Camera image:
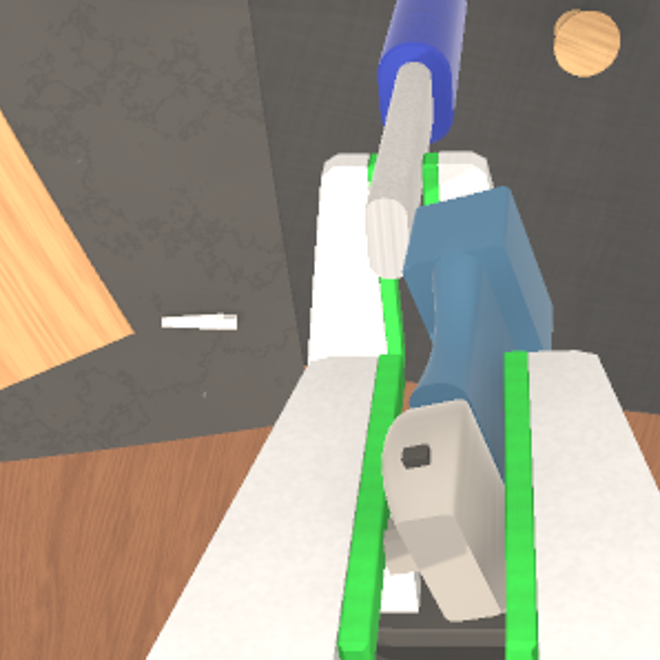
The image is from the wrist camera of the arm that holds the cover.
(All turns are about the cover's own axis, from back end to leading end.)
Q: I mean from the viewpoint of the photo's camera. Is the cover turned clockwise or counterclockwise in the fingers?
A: counterclockwise

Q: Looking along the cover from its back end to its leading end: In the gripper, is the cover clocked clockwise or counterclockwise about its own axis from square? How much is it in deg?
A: counterclockwise, 16 deg
